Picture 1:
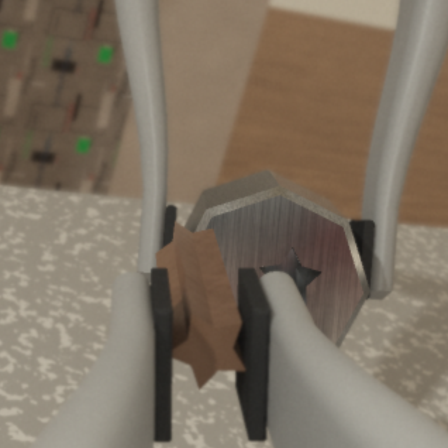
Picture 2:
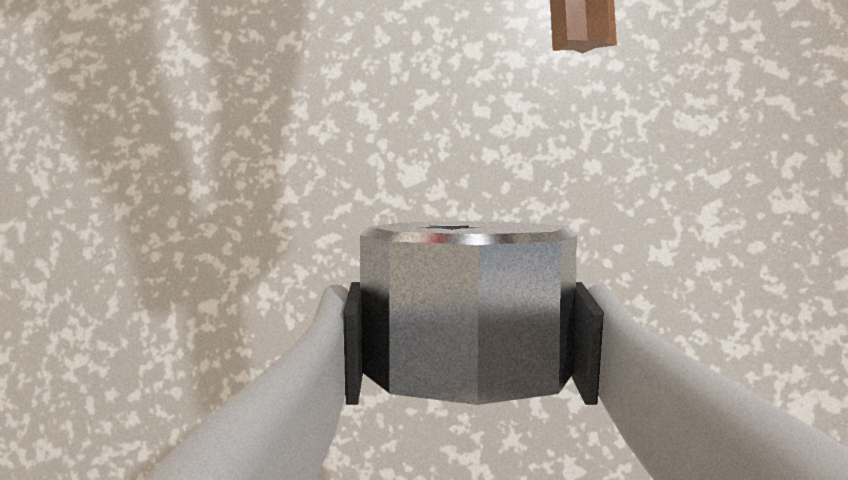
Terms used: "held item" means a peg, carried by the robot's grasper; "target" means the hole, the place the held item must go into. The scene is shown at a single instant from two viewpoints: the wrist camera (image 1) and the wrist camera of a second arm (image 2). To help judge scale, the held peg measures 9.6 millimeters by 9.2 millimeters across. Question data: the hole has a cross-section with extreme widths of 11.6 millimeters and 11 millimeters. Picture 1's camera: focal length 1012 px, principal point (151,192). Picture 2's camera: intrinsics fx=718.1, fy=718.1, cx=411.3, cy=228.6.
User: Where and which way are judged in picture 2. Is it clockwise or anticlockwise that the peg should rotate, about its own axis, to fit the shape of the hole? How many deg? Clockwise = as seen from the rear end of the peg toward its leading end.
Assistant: clockwise, 28°
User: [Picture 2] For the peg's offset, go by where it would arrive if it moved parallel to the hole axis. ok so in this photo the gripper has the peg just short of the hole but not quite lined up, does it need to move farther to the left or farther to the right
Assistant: farther to the left
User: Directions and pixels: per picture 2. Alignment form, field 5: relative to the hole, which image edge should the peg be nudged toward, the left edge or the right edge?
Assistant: Left edge
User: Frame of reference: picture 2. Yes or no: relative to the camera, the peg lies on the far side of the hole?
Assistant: No
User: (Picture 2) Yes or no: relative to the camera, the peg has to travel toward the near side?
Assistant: No
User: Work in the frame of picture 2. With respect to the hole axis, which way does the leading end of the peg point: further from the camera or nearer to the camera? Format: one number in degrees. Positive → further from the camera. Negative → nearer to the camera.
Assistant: -4
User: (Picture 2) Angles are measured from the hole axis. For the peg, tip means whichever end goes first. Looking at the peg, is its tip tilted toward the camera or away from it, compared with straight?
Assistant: toward
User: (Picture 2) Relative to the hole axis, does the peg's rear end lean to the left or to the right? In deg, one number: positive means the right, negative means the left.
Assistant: -4
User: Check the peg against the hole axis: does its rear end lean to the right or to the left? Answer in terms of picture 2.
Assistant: left
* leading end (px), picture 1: (188,249)
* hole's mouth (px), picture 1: (289,279)
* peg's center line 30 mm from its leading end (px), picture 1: (202,320)
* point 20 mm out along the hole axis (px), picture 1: (303,308)
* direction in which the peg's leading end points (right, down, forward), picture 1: [-0.03, -0.24, 0.97]
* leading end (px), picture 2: (585,45)
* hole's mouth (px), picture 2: (450,227)
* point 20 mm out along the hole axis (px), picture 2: (450,106)
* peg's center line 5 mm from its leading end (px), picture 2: (583,12)
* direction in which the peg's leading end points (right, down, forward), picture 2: [0.05, 1.00, -0.02]
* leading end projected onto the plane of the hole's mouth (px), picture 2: (582,231)
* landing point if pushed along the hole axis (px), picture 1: (186,217)
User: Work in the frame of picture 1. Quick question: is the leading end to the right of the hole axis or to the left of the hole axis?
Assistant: left
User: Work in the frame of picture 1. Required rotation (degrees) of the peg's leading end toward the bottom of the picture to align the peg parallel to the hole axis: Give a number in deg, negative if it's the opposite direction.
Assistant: 5
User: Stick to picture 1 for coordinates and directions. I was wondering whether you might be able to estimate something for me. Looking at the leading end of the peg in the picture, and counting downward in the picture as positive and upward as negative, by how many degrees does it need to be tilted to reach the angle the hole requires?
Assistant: +5°
